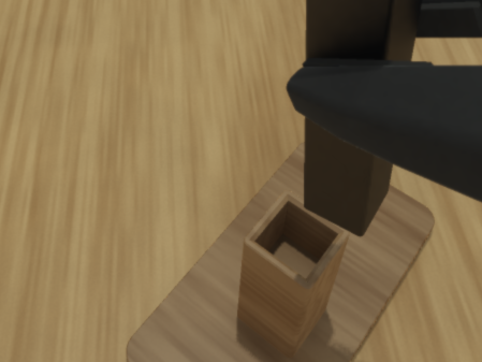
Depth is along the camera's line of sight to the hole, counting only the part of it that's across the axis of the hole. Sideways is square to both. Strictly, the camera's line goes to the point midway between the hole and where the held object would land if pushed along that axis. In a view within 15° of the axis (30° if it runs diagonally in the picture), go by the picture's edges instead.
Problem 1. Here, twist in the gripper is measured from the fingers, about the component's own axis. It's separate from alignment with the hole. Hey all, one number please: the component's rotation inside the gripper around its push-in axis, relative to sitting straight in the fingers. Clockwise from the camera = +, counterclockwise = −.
-4°

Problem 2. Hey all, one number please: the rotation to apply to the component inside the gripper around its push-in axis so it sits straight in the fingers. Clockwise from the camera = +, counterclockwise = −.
4°

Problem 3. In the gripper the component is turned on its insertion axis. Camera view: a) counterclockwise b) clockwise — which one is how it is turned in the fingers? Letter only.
a

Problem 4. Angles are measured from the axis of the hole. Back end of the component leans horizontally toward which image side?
Left

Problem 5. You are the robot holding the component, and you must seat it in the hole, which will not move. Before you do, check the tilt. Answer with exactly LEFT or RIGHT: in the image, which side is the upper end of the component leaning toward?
LEFT

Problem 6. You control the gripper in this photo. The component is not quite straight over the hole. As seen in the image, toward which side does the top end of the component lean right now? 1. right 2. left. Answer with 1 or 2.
2

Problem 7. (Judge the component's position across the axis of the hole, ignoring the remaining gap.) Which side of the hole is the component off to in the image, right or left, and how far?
Right, 9 mm

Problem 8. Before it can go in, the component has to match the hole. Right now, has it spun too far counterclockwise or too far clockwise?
counterclockwise

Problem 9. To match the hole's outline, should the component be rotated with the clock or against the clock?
with

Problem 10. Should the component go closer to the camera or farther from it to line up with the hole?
Farther

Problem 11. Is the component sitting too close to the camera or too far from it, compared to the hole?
Too close
